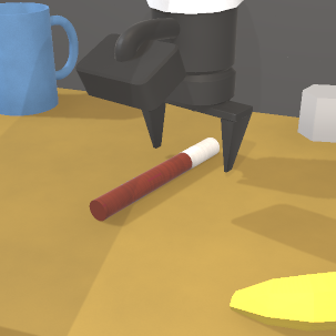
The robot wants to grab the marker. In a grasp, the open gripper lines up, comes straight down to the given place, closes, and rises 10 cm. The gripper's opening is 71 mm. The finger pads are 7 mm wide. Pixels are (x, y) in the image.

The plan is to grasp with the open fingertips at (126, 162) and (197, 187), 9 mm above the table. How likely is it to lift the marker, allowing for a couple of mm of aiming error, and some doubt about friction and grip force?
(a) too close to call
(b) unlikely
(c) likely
a
